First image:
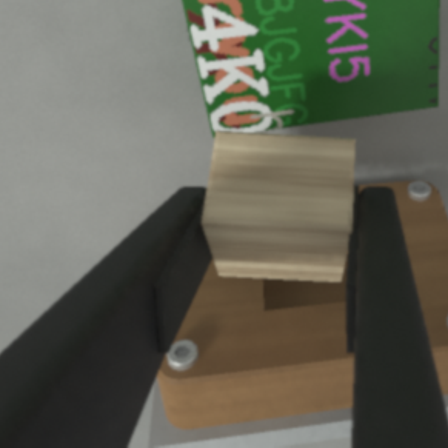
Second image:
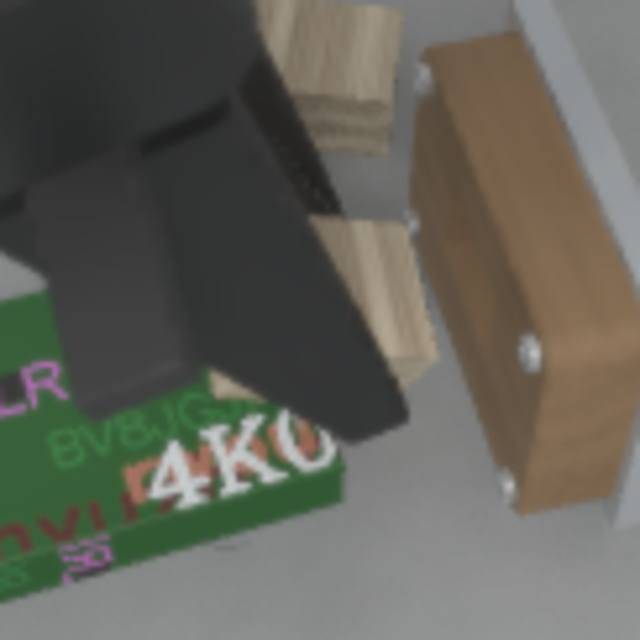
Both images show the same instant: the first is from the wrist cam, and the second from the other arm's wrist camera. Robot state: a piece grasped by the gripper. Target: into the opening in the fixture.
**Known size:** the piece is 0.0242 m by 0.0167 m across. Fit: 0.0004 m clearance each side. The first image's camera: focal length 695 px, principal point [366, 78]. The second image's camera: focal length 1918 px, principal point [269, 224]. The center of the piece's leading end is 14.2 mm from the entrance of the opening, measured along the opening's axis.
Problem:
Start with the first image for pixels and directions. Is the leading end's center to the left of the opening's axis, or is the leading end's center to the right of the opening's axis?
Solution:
Left
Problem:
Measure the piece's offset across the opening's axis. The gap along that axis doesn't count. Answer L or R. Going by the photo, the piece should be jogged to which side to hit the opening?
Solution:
R
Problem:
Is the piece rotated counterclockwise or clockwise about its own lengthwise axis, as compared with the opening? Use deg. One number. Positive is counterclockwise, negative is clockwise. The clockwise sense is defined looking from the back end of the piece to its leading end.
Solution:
-9
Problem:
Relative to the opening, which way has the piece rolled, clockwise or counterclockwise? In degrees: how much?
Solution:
Clockwise, 9°
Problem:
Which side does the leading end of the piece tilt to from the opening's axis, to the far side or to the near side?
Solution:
Far side
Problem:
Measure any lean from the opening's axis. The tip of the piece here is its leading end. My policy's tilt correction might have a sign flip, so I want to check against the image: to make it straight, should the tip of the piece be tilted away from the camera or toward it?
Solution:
The tip should be tilted toward the camera.
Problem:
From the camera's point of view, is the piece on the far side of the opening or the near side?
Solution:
The near side
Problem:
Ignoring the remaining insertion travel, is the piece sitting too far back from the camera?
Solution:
No.
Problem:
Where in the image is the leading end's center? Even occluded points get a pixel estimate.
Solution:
[284, 239]
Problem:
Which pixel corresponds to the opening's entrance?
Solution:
[319, 272]
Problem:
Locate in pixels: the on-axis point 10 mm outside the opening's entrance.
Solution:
[318, 240]
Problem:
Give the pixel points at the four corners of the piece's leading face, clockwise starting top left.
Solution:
[233, 201], [340, 207], [337, 279], [223, 273]
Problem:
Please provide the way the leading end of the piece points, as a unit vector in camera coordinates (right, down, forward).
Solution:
[-0.09, 0.52, 0.85]
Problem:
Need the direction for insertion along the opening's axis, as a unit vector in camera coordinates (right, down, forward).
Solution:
[-0.03, 0.83, 0.56]
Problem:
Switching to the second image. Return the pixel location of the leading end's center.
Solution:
[400, 315]
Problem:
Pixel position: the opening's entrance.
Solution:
[469, 271]
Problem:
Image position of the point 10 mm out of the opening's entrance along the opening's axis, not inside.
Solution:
[411, 283]
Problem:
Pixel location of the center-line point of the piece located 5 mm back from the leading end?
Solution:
[373, 313]
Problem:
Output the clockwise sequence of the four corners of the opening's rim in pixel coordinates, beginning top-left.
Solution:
[451, 181], [496, 301], [487, 362], [444, 244]
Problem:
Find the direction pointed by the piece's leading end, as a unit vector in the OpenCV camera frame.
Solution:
[0.88, 0.08, 0.46]
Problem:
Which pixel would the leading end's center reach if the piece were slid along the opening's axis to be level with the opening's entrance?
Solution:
[484, 298]
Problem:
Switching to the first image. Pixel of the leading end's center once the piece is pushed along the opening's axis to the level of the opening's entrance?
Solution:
[286, 284]
